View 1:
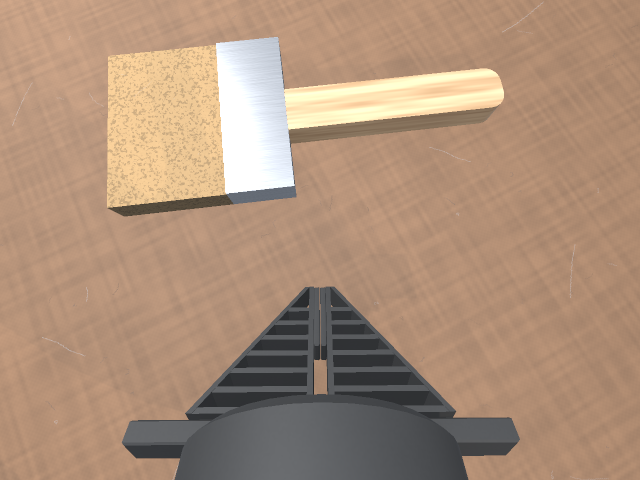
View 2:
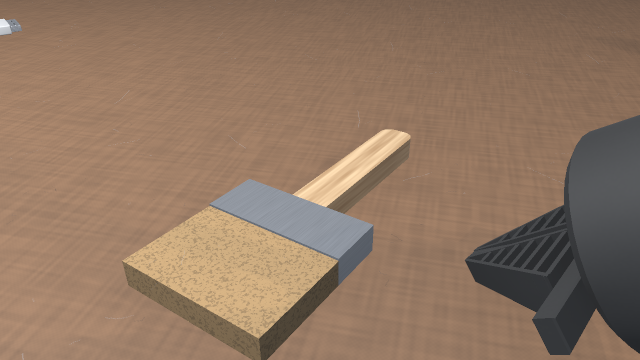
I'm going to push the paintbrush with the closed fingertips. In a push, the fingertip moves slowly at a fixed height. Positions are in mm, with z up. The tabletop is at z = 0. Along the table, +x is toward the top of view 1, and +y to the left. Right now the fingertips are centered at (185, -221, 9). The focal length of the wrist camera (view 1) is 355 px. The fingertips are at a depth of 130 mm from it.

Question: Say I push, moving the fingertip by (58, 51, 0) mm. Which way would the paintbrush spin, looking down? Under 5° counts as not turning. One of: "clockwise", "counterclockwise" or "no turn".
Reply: clockwise
